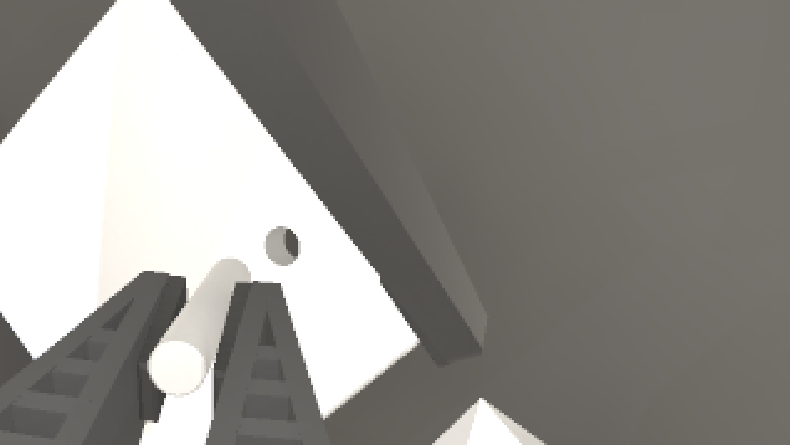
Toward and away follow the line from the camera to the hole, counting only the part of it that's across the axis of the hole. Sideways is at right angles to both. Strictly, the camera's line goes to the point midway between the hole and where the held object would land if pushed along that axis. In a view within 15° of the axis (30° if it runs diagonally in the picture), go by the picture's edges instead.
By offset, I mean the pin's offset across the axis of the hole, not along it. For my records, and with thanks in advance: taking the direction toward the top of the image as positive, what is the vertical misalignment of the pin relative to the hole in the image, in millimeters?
-2.1 mm
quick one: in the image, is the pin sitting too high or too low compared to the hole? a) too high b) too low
b
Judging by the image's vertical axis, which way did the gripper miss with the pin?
Down
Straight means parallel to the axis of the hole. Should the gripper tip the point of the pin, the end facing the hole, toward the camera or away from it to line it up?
Toward the camera
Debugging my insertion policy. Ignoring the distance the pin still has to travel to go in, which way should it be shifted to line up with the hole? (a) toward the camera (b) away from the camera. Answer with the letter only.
a
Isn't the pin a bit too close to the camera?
No
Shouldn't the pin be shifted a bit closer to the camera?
Yes
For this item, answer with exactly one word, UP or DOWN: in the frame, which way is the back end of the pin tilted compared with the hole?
DOWN
